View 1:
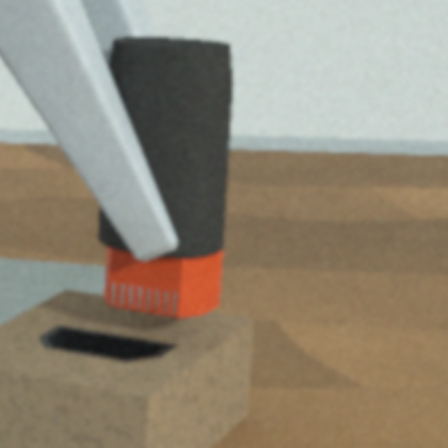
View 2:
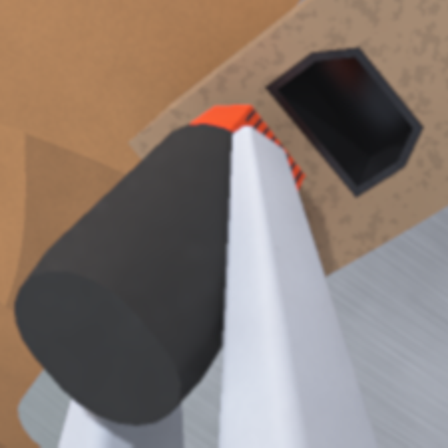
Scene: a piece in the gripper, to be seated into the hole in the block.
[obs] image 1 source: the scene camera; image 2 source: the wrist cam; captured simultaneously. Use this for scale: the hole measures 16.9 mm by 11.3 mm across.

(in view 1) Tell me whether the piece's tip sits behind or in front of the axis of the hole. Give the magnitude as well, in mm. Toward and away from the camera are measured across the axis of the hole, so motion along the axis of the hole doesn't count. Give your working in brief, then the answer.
View 1: leading end at (156, 305), hole at (101, 344)
View 2: leading end at (247, 159), hole at (350, 116)
Let g be the gap along the axis, d the offset away from view 1's camera, and s the offset to the right in view 1
s ≈ 7.8 mm
In view 1 it looks 6.9 mm out along the axis: 0.96 g + 0.27 d = 6.9
In view 2 it looks 11.2 mm out along the axis: 0.43 g + 0.9 d - 0.1 s = 11.2
Solving: g = 4.0 mm, d = 11.4 mm
Answer: 11.4 mm behind
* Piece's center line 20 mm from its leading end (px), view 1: (163, 181)
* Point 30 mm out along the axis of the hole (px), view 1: (111, 153)
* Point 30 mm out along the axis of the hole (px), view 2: (284, 235)
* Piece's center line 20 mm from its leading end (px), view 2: (189, 235)
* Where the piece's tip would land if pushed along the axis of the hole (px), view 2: (257, 146)
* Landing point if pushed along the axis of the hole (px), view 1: (154, 329)
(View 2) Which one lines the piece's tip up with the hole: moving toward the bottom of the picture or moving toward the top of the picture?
Up
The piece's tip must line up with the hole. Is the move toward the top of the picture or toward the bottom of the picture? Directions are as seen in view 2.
Up
